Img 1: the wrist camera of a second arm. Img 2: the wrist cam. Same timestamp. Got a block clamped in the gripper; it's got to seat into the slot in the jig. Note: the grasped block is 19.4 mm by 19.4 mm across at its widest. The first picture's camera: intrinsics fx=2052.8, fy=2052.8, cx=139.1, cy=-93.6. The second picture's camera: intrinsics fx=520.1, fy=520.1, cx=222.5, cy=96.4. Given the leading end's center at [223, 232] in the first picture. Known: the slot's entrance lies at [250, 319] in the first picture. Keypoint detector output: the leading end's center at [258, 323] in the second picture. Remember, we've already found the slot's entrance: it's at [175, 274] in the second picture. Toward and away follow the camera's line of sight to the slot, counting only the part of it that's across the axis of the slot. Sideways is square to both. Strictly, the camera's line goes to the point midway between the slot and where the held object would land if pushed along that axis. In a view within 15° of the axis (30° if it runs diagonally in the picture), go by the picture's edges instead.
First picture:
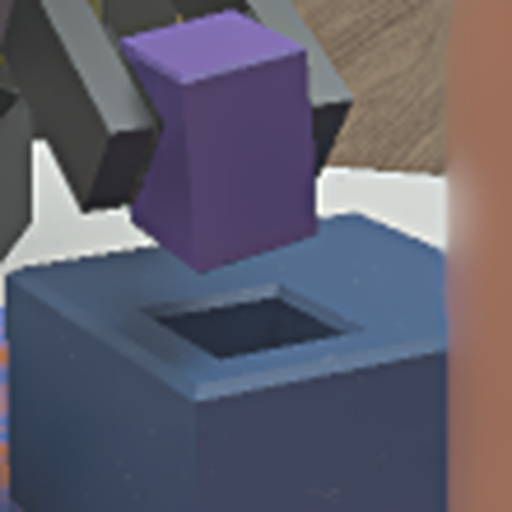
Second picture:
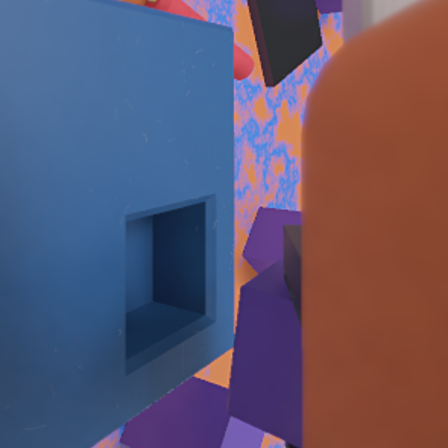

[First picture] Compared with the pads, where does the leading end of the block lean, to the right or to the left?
Right
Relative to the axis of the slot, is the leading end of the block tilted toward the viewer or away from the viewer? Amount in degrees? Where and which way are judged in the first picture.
Away, 9°
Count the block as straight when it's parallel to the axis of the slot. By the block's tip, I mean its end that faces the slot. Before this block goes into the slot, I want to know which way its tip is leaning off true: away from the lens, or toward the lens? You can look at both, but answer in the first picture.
Away from the lens
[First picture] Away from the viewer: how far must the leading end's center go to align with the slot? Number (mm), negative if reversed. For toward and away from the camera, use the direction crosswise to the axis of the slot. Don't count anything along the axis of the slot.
+5.9
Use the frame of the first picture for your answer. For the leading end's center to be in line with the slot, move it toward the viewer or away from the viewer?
Away
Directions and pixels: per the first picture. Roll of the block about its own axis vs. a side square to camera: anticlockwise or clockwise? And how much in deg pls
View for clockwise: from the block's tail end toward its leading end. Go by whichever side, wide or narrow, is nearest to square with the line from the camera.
Anticlockwise, 28°
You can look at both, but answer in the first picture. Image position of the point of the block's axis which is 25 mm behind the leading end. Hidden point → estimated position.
[210, 66]
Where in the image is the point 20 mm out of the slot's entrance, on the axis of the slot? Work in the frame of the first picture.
[250, 184]
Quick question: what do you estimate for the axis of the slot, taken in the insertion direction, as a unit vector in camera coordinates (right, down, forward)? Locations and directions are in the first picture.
[0.01, 0.99, 0.13]
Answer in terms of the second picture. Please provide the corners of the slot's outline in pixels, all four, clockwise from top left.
[131, 222], [211, 202], [211, 316], [131, 363]
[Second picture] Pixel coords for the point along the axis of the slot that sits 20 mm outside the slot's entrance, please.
[278, 297]
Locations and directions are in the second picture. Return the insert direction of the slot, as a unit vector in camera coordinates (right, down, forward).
[-0.83, 0.02, 0.56]
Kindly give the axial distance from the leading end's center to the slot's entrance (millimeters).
14.6 mm
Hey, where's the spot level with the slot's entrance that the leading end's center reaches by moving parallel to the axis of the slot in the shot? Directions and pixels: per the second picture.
[187, 305]
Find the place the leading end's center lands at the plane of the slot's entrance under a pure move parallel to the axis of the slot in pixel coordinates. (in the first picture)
[223, 333]
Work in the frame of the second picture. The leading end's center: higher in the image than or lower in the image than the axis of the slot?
Lower
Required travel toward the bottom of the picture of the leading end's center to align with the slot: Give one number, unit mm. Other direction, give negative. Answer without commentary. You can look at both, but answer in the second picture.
-4.5
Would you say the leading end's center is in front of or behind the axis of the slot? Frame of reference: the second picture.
Behind
